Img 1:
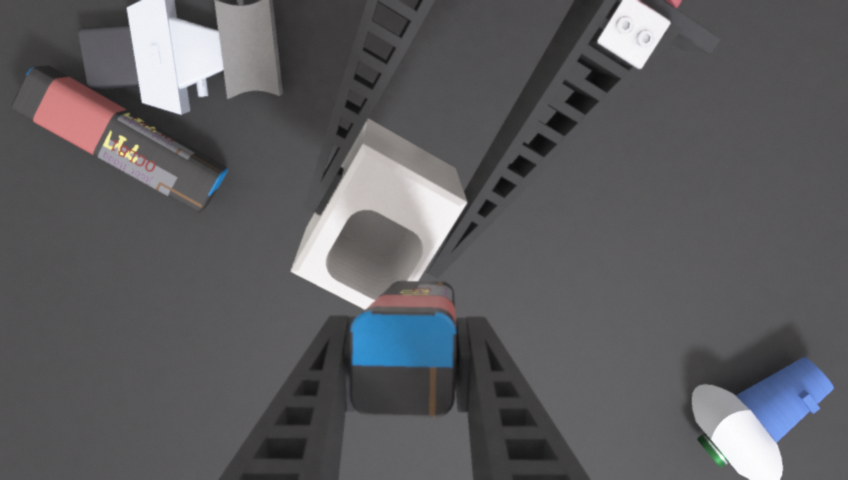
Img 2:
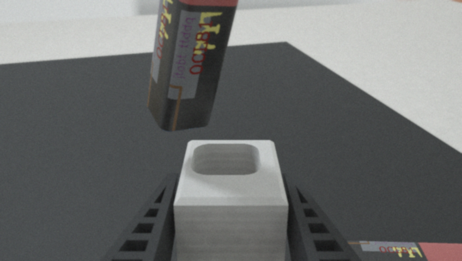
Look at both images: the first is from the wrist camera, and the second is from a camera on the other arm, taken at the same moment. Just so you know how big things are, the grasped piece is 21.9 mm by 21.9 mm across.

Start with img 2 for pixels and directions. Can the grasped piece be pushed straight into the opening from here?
Not yet. Tilt the grasped piece's back end 11.8 deg left and 14.8 deg farther from the camera, pivoting on its tip. Roll it 29.6 deg clockwise, as seen from its back end. Move the grasped piece 19.8 mm right and 5.4 mm closer to the camera. Then guide it straight in.
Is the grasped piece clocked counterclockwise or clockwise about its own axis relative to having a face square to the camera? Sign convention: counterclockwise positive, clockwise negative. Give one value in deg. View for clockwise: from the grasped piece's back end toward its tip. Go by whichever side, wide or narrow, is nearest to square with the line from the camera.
27.8
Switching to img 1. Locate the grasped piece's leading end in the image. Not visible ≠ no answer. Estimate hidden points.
(420, 314)
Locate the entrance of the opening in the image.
(374, 256)
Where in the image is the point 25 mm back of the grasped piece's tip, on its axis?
(417, 324)
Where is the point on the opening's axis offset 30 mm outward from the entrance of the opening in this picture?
(371, 290)
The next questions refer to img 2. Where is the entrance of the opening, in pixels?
(226, 158)
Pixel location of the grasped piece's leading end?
(177, 114)
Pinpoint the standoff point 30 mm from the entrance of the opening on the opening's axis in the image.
(225, 90)
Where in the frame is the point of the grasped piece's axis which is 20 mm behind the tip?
(185, 72)
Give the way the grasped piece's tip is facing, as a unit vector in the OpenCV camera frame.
[-0.22, 0.77, 0.59]
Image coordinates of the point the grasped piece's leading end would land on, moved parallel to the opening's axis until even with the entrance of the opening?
(179, 153)
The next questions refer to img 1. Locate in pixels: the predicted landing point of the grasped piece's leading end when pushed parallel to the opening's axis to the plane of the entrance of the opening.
(419, 291)
